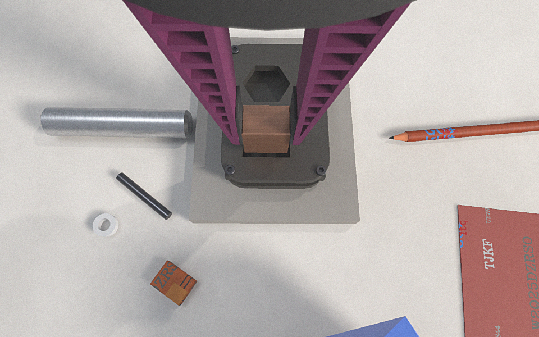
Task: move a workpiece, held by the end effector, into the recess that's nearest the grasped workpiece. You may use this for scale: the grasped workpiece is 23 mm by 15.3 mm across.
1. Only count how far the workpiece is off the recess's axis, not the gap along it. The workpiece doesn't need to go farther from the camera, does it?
Yes, it does.
